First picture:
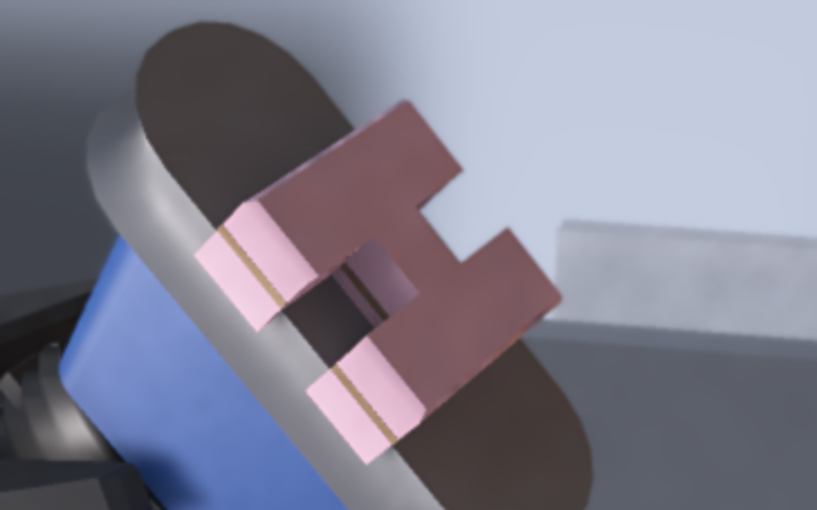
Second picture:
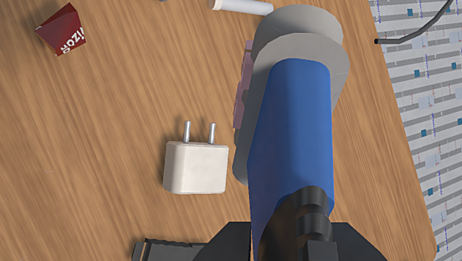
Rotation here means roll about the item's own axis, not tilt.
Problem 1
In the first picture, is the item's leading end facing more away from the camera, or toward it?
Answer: Toward
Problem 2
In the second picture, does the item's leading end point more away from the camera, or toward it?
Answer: Away
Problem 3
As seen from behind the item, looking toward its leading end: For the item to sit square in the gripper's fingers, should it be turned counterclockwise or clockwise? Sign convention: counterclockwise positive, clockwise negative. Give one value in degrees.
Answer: +10.6
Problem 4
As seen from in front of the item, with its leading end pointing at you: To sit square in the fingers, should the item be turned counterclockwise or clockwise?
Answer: Clockwise
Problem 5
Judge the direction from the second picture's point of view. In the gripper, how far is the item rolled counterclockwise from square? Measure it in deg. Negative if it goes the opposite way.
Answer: -10.6
